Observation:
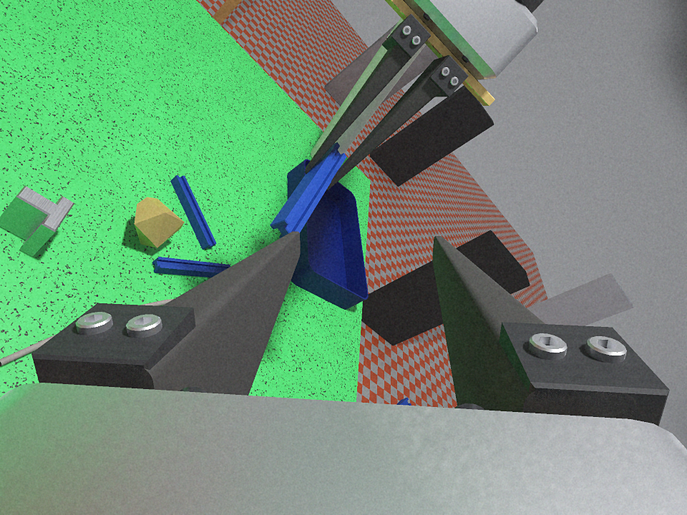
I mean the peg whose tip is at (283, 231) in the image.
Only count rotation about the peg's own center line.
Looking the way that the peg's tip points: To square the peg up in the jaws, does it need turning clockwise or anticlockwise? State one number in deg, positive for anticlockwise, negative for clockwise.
-17
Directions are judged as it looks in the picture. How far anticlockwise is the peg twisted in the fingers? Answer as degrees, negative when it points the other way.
-17
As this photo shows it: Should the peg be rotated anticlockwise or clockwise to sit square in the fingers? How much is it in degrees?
17 deg anticlockwise
